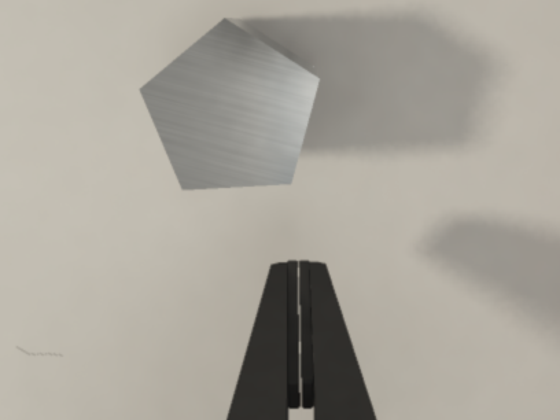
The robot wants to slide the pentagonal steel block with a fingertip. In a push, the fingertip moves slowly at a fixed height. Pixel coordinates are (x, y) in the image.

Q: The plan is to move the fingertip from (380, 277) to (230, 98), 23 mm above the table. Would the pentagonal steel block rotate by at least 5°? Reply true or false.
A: false
